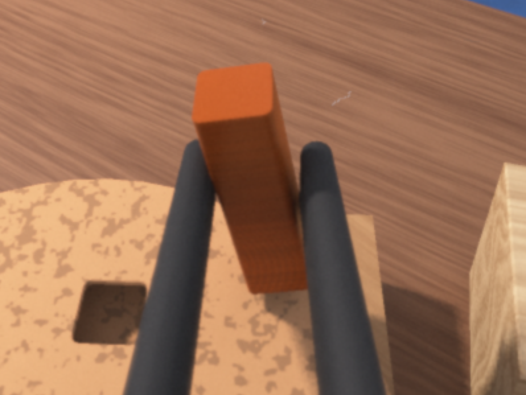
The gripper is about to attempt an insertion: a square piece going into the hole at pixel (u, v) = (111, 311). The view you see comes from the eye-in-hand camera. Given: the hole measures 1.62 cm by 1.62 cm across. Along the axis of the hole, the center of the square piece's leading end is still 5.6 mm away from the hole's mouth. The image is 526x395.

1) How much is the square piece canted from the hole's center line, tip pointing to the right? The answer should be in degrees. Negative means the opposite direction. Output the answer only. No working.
10.4

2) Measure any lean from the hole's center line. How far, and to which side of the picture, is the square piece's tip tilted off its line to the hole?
10.4° to the right

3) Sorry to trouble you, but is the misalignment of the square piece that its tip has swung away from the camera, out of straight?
No

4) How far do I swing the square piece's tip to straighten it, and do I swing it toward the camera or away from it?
4.4°, away from the camera

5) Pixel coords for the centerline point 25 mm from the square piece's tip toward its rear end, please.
(262, 199)

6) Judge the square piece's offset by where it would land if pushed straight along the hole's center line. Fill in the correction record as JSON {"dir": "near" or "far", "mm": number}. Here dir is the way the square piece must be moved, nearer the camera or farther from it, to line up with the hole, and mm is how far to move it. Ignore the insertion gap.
{"dir": "near", "mm": 3.8}

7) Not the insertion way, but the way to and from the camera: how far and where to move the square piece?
3.8 mm closer to the camera

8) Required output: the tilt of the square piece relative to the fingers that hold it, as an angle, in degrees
69.8

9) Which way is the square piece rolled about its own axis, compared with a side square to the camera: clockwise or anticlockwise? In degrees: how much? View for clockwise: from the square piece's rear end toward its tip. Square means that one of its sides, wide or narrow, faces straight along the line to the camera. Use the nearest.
12.4° clockwise

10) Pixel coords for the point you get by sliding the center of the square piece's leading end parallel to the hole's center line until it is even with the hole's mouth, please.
(278, 275)

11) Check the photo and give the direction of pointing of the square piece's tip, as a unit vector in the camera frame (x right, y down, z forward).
[0.19, 0.79, 0.58]

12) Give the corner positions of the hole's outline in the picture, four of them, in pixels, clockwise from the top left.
(85, 280), (148, 282), (138, 344), (70, 342)

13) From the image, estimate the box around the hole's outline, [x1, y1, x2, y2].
[70, 280, 148, 344]

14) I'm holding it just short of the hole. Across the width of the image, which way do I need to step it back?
To the left.

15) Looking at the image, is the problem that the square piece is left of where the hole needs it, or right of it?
It's right of it.

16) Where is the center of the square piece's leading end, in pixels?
(279, 263)
